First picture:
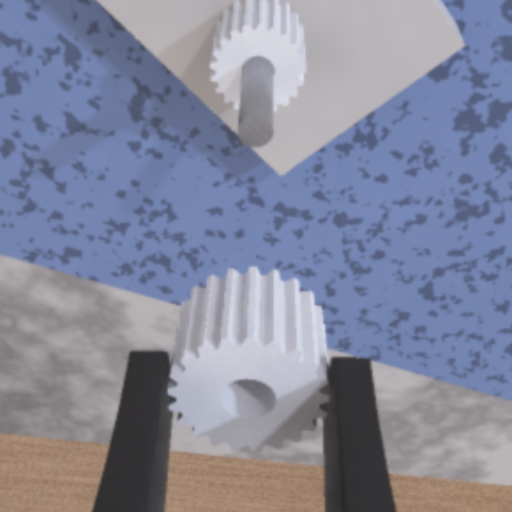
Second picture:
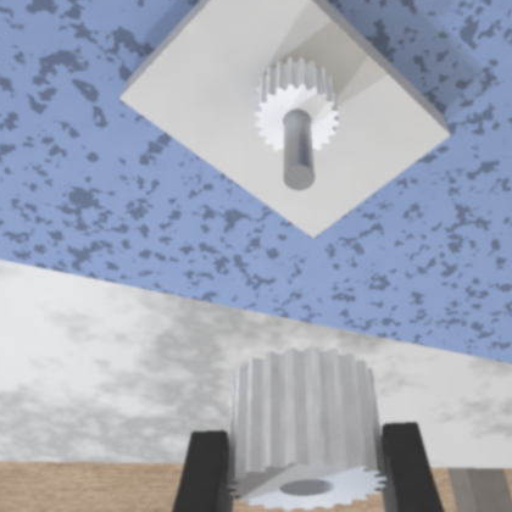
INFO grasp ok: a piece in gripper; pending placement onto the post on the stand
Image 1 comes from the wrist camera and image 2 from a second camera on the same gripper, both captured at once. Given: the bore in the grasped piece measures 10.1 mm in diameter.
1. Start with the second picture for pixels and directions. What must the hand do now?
Swing the piece's rear end 10° towards the camera, pivoting on its leading end. Shift the piece 1 mm right. Then slide it straight on.
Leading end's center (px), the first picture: [251, 326]
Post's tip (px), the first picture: [255, 132]
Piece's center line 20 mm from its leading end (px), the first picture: [247, 397]
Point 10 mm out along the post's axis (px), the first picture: [254, 153]
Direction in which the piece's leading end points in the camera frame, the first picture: [0.05, -0.63, 0.77]
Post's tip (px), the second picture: [299, 178]
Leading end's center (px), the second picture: [303, 379]
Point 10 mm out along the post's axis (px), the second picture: [299, 198]
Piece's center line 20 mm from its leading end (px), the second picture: [307, 485]
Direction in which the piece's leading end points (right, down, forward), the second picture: [-0.04, -0.71, 0.70]
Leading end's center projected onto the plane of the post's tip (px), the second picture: [296, 178]
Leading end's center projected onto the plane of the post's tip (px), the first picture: [258, 132]
